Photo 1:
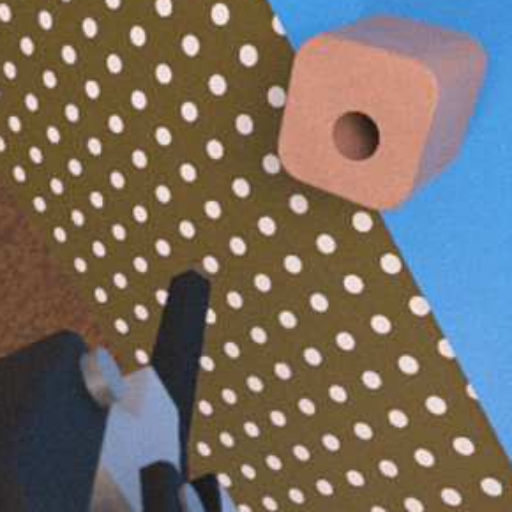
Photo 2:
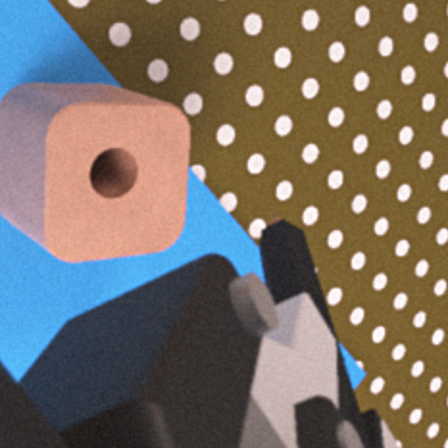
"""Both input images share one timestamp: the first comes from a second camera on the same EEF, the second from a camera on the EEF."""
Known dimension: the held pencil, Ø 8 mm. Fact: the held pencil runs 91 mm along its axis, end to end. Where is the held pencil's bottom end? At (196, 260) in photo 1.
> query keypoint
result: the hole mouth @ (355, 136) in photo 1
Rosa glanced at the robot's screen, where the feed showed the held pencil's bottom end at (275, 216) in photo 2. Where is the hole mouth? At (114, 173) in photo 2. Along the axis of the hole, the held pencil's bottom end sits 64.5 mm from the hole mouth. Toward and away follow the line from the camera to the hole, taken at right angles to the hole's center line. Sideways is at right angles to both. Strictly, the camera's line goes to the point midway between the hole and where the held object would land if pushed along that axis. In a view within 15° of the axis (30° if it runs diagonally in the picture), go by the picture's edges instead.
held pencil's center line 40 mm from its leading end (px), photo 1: (171, 384)
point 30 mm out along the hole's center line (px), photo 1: (292, 173)
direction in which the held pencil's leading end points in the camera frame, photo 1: [0.13, -0.46, 0.88]
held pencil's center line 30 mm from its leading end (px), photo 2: (293, 291)
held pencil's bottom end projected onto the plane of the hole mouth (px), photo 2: (113, 146)
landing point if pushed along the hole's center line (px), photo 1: (351, 161)
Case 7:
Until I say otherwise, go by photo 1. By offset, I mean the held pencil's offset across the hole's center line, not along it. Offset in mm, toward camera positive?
-4.4 mm
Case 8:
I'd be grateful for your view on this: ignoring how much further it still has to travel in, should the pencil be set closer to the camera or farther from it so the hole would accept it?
closer
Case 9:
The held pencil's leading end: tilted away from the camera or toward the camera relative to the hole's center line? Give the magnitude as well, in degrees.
away, 25°
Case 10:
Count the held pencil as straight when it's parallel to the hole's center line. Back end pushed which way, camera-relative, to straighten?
Away from the camera.
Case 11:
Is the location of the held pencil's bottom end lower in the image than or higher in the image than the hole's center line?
lower
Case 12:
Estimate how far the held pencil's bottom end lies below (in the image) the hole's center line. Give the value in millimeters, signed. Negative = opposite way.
4.6
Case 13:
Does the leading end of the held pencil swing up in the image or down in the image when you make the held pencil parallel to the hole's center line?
down
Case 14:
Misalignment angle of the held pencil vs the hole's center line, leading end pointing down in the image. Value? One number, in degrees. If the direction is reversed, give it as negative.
-18
